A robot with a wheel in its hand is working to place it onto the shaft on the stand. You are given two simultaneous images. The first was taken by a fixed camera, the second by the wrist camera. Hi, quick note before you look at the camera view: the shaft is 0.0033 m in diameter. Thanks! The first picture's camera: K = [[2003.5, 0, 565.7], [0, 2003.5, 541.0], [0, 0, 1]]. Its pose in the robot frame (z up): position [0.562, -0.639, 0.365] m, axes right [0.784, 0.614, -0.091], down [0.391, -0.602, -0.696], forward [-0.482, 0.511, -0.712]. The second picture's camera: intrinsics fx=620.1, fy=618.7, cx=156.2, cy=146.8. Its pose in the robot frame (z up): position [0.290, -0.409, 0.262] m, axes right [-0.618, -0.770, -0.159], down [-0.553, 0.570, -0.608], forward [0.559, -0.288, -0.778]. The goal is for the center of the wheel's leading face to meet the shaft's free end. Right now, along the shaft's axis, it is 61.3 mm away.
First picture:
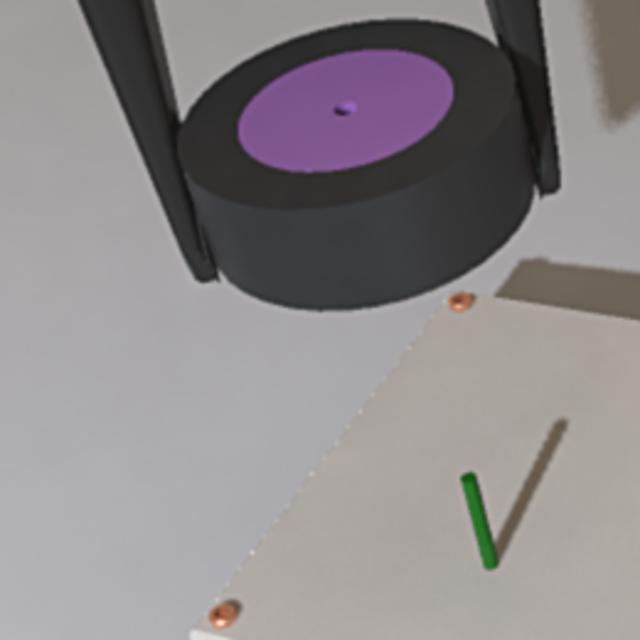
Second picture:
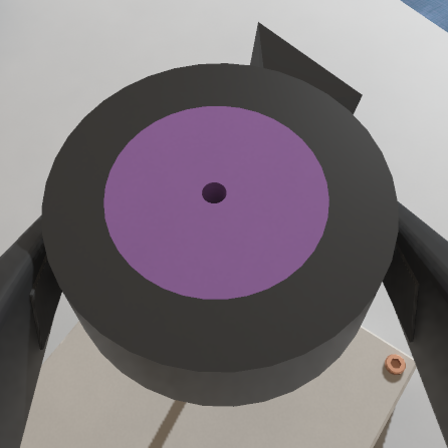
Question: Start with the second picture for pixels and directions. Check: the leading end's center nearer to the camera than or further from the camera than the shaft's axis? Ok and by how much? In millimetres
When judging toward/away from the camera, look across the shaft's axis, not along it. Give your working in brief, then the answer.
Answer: The second picture: leading end at (216, 248), shaft at (204, 326)
The first picture: leading end at (373, 211), shaft at (468, 477)
Let g be the gap along the axis, d the offset away from the second picture's camera, and s the offset to the right in the second picture
s ≈ 4.2 mm
In the second picture it looks 14.4 mm out along the axis: 0.33 g + 0.94 d - 0.03 s = 14.4
In the first picture it looks 50.2 mm out along the axis: 0.76 g - 0.65 d - 0.03 s = 50.2
Solving: g = 61.1 mm, d = -6.0 mm
Final answer: 6.0 mm nearer
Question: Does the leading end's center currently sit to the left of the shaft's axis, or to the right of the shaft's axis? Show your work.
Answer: Leading end at (216, 248), shaft at (204, 326)
Gap along the axis ≈ 61.3 mm
Pushed straight on, it lands at (221, 346)
Its miss has a component of 15.2 px to the right
Scale that way ≈ 3.58 px/mm
Offset = 15.2 / 3.58 = 4.2 mm
Final answer: right
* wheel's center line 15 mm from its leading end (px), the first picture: (354, 140)
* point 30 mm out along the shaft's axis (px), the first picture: (438, 360)
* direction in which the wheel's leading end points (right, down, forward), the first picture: [0.16, 0.71, 0.68]
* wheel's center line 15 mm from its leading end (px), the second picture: (215, 211)
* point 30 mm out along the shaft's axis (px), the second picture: (200, 284)
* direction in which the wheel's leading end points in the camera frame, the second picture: [0.10, 0.58, 0.81]
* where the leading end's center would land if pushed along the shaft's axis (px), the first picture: (442, 464)
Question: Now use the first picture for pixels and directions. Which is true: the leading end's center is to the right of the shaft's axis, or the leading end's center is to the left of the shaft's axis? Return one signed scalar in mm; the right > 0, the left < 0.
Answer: -4.5
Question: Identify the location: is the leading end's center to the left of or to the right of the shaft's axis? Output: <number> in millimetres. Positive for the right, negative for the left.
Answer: -4.5
